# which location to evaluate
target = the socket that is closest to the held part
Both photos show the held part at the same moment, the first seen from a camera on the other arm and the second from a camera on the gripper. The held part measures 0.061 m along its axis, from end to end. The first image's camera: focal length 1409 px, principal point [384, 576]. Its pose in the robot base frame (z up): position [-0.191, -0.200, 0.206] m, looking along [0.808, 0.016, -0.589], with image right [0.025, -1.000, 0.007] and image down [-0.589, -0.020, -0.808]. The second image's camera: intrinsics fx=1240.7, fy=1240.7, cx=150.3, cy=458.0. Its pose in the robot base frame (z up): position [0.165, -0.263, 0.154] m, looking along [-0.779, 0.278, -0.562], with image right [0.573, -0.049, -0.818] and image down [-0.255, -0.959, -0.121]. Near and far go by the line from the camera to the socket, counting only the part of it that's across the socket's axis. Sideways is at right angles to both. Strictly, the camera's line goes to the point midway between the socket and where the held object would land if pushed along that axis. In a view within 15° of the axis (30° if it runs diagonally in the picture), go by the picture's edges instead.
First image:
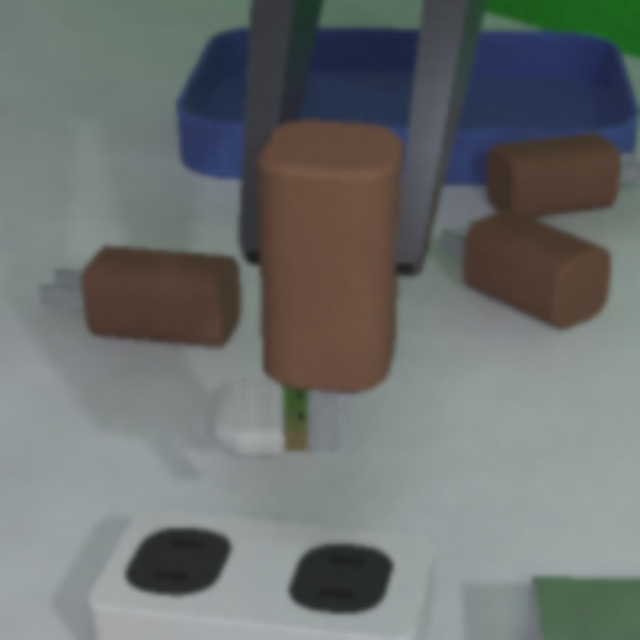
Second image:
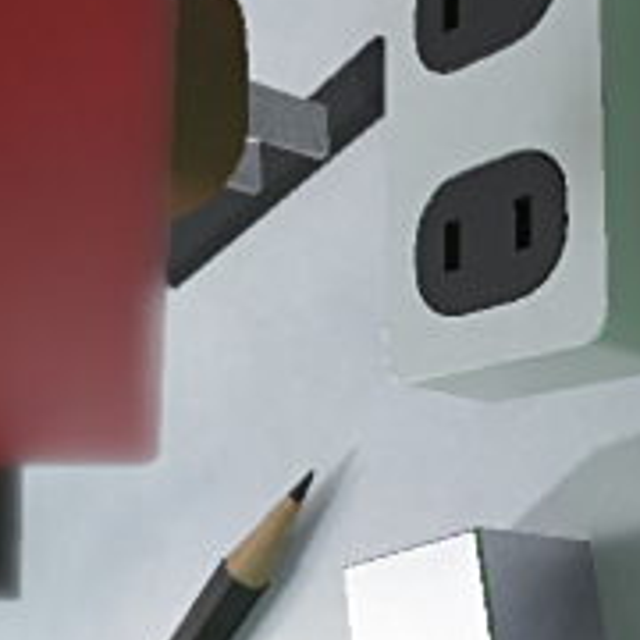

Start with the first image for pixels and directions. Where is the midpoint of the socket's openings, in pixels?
[341, 577]
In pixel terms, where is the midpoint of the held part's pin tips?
[329, 433]
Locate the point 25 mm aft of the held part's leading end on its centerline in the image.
[330, 324]
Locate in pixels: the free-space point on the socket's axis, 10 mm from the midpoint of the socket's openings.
[340, 540]
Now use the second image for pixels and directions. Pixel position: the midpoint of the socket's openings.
[486, 234]
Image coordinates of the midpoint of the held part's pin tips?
[291, 152]
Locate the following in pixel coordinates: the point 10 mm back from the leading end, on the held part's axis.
[228, 133]
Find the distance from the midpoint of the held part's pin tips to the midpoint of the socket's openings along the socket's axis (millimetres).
36.8
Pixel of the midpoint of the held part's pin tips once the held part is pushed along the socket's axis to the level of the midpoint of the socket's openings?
[487, 219]
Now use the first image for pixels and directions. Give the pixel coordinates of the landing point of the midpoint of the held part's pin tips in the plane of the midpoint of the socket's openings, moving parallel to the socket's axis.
[332, 575]
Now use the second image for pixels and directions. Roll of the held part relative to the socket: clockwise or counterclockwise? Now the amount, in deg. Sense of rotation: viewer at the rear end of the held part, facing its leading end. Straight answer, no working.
2 degrees counterclockwise
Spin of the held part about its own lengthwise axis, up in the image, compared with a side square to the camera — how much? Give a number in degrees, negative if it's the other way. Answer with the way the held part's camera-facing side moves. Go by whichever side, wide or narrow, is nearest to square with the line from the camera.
31
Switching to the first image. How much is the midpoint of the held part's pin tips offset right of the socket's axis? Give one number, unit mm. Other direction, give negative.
-2.1
